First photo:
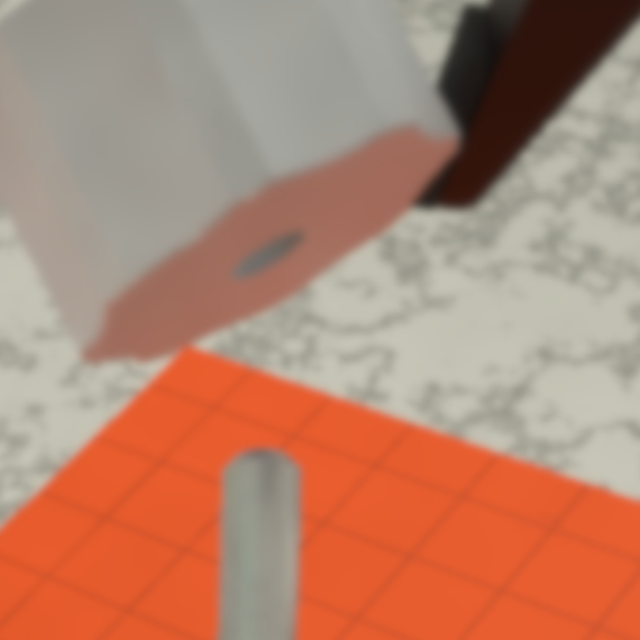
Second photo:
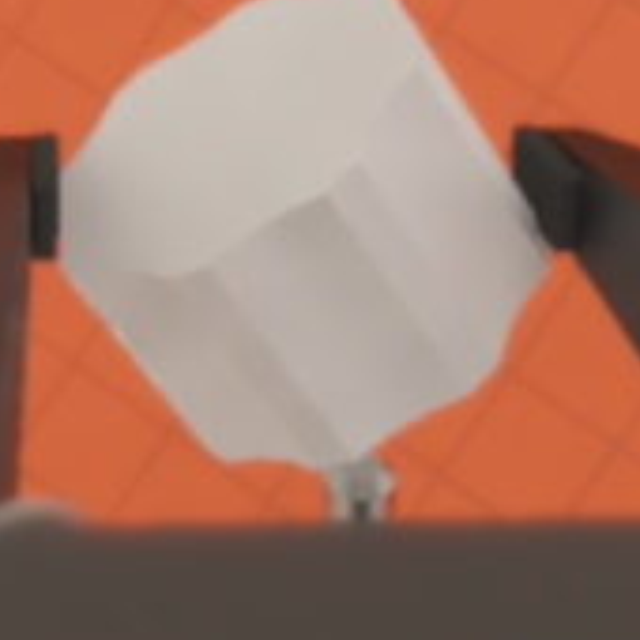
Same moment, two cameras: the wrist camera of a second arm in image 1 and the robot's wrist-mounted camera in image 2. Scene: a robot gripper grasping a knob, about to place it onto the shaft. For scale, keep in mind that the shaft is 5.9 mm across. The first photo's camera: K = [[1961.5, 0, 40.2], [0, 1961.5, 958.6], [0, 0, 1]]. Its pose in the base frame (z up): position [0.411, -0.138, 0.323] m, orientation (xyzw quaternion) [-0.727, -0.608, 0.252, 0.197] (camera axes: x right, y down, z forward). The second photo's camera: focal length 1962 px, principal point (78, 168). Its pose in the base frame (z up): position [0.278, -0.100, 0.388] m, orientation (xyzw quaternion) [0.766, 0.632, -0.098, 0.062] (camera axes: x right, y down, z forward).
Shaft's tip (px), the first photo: (262, 455)

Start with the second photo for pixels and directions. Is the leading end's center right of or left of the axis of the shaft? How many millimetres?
0.0 mm
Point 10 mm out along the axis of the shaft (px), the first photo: (266, 323)
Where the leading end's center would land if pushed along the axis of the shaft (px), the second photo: (360, 464)
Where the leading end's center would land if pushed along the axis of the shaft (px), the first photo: (262, 455)
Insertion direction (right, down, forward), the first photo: [-0.03, 1.00, -0.04]
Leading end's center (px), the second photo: (362, 314)
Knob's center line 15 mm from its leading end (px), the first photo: (176, 77)
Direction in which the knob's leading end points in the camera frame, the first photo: [0.46, 0.89, 0.00]
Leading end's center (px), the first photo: (268, 255)
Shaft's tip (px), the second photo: (360, 464)
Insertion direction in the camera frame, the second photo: [0.07, 0.84, 0.54]

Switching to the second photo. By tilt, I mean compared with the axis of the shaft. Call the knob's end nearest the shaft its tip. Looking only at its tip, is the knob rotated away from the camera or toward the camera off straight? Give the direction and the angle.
Away from the camera, 4°

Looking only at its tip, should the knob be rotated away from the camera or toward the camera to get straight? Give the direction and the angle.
Toward the camera, 4°

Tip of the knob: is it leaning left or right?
Right.

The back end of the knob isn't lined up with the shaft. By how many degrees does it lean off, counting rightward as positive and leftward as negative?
-29°

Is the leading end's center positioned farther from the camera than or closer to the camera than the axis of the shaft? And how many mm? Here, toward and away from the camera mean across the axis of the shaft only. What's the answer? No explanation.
0.0 mm
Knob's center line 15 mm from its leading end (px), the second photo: (264, 178)

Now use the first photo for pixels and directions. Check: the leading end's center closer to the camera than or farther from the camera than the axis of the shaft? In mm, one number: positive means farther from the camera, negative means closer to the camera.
0.0

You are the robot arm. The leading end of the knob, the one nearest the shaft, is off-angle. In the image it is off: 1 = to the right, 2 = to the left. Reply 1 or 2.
1
